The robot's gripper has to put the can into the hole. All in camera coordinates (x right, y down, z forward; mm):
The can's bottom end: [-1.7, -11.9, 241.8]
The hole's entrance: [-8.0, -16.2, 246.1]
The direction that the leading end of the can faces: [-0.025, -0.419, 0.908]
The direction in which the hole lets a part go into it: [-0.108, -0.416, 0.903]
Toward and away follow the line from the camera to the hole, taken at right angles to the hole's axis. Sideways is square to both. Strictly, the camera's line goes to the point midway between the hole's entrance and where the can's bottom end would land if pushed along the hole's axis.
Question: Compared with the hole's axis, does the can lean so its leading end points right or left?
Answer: Right
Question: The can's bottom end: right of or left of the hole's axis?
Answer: Right
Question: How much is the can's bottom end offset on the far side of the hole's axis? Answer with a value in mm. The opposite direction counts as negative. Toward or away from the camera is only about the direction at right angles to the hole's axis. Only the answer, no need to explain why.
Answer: +3.3
